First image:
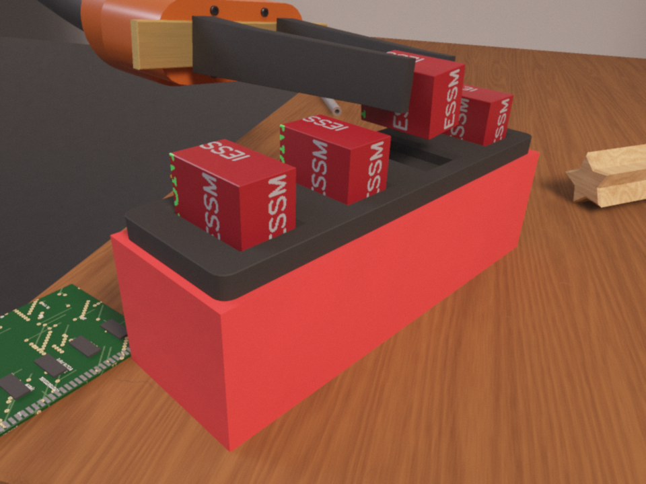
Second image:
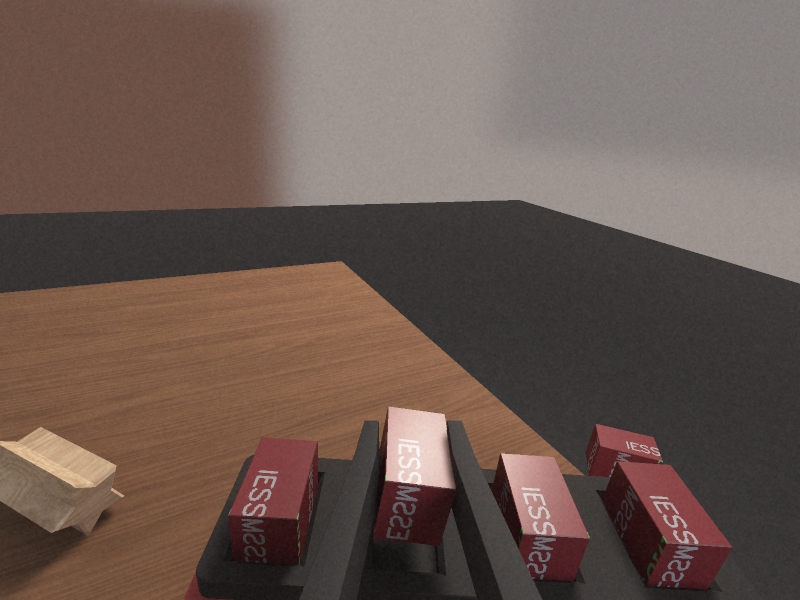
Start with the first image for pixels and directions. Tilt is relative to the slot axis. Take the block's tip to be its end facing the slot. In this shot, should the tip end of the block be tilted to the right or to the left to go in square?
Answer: It should be tilted to the left.
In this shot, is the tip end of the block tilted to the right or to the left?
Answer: It's tilted to the right.
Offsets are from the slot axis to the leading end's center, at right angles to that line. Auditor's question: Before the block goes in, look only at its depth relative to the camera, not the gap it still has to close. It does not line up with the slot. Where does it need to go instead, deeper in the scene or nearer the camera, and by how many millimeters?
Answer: Nearer the camera, 1.3 mm
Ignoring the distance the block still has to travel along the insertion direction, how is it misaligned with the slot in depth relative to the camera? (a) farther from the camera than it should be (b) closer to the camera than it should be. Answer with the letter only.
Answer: a
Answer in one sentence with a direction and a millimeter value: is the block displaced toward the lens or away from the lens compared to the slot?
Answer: It is displaced 1.3 mm away from the lens.
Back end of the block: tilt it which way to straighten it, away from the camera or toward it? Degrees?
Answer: Away from the camera, 4°
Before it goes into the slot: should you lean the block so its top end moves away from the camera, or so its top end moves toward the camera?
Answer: away
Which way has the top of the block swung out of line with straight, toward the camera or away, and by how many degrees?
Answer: Toward the camera, 4°
